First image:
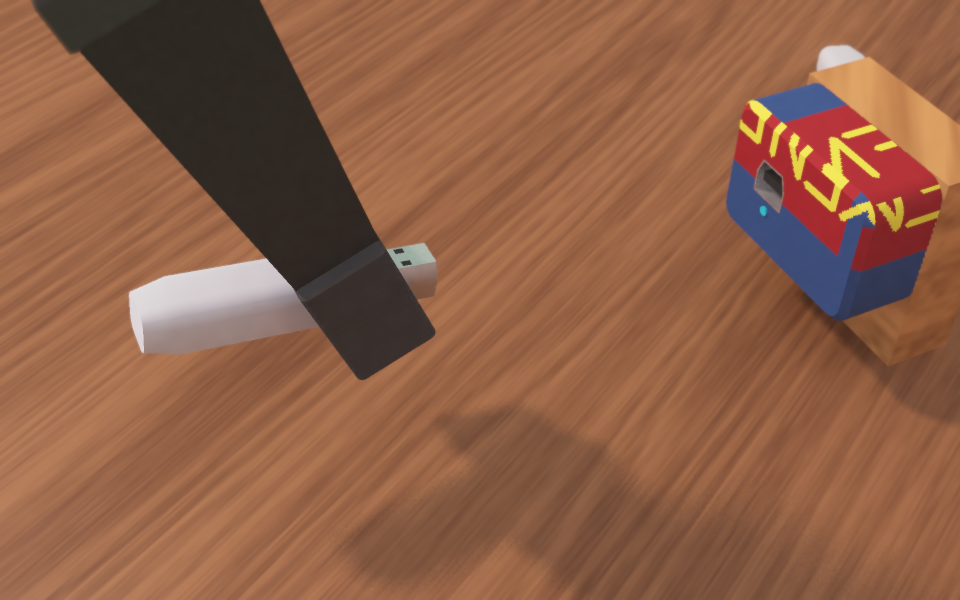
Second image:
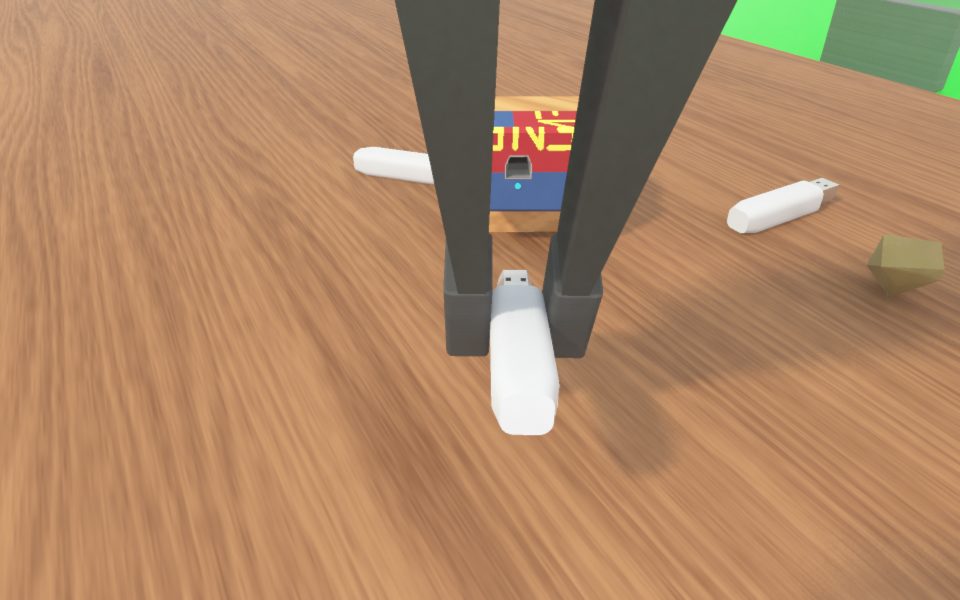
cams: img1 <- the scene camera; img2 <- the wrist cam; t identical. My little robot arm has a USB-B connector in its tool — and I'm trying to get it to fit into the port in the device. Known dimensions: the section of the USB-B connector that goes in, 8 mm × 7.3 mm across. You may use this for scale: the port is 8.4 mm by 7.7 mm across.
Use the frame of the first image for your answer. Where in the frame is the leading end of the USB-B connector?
[429, 267]
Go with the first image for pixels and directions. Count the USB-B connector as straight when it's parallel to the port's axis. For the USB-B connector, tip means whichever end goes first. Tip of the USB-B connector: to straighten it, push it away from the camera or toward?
Toward
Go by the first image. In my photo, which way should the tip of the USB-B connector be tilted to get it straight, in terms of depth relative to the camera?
Toward the camera
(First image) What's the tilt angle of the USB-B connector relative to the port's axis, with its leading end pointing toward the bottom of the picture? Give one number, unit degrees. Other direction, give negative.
6
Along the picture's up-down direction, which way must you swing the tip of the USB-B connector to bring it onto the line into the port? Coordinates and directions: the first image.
Upward
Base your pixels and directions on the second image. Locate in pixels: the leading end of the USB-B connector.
[514, 283]
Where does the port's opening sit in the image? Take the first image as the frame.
[769, 184]
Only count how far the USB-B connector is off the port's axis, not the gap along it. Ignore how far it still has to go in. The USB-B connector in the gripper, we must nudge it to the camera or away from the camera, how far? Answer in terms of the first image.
To the camera, 2 mm.
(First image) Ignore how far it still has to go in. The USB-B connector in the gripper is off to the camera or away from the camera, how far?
Away from the camera, 2 mm.
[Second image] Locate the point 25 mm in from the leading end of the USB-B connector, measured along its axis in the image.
[519, 333]
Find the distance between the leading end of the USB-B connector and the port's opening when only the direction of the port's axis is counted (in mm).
73
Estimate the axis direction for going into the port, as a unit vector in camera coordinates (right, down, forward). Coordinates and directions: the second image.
[0.00, -0.57, 0.82]
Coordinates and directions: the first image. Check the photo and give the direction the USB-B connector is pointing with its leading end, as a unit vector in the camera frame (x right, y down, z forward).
[0.89, -0.18, 0.41]
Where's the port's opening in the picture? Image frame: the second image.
[518, 167]
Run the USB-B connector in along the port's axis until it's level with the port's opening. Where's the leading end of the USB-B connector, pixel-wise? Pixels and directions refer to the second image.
[505, 164]
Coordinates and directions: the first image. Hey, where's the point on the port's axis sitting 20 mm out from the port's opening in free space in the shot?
[685, 210]
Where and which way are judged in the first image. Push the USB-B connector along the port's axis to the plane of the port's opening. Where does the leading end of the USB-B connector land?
[758, 168]
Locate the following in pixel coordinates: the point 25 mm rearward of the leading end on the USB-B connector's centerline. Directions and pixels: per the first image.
[299, 291]
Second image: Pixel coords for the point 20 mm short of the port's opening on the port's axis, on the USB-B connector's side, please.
[521, 193]
